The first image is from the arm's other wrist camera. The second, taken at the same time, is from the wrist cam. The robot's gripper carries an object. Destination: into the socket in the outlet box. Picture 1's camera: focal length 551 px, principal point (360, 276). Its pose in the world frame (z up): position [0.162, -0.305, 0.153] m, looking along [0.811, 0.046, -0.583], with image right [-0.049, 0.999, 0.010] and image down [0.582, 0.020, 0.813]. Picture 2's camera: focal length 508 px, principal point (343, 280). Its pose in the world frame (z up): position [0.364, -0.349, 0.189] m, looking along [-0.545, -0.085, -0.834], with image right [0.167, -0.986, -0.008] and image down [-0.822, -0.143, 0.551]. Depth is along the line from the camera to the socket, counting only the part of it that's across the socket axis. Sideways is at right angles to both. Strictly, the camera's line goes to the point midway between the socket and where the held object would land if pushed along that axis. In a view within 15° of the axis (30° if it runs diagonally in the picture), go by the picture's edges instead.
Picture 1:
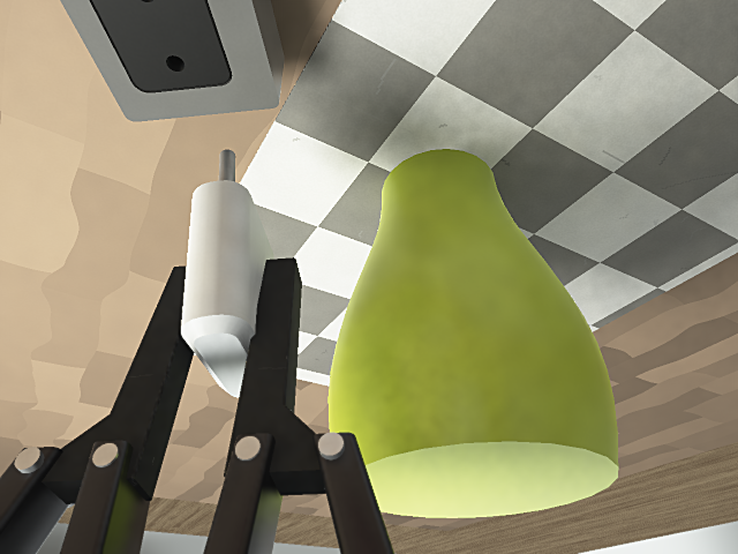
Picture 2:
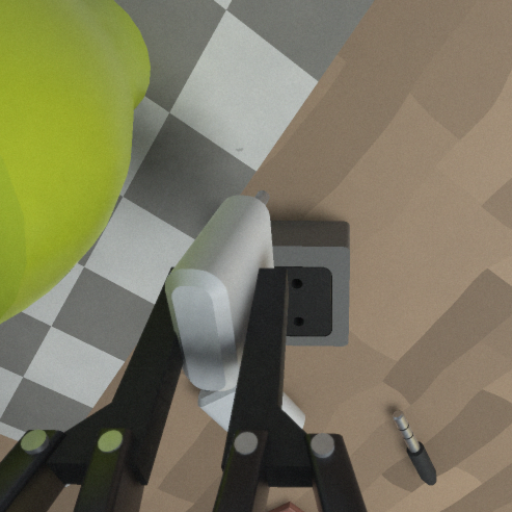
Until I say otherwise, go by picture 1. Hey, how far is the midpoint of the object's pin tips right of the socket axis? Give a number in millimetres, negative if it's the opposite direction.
+28.3
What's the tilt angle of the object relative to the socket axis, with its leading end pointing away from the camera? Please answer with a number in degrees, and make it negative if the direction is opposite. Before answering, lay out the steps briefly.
Leading end at (237, 178)
50 mm back along its center line: (234, 318)
If it were straight, that would be at (213, 321)
The difference has a component of 6.0 px towards the camera
At about 2.12 px/mm, that's 6.0 / 2.12 = 2.8 mm
Its tail end leans asin(2.8 / 50) = 3° that way, so its leading end points away from the camera
Answer: +3
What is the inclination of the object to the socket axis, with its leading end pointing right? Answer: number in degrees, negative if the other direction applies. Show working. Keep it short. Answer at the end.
Leading end at (237, 178)
50 mm back along its center line: (234, 318)
If it were straight, that would be at (213, 321)
The difference has a component of 19.2 px right
At about 4.11 px/mm, that's 19.2 / 4.11 = 4.7 mm
Its tail end leans asin(4.7 / 50) = 5° that way, so its leading end points left
Answer: -5
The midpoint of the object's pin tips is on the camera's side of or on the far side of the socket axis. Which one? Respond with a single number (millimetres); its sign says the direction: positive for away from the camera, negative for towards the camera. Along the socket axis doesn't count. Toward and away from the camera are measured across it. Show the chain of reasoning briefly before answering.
Picture 1: leading end at (237, 178), socket at (161, 30)
Picture 2: leading end at (265, 221), socket at (297, 303)
Let g be the gap along the axis, d the offset away from picture 1's camera, and s the offset to the right in picture 1
s ≈ 28.3 mm
In picture 1 it looks 28.7 mm out along the axis: 0.57 g + 0.81 d - 0.13 s = 28.7
In picture 2 it looks -26.2 mm out along the axis: 0.59 g - 0.75 d - 0.29 s = -26.2
Solving: g = 10.7 mm, d = 32.4 mm
Answer: +32.4
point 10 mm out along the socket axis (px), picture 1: (152, 53)
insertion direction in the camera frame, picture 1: [-0.01, -0.81, 0.58]
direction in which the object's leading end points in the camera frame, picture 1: [-0.12, -0.80, 0.59]
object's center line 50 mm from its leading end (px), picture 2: (218, 307)
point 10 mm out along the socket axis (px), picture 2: (295, 318)
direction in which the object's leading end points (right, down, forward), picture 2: [0.12, -0.55, 0.83]
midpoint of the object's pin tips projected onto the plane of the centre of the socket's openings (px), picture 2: (269, 208)
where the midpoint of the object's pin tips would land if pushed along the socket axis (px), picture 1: (241, 154)
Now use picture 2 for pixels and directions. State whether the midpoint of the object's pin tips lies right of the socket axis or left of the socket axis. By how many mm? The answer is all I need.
left, 17.7 mm
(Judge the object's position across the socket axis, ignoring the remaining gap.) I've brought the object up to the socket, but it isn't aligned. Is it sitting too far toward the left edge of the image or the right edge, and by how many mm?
The left edge, 17.7 mm
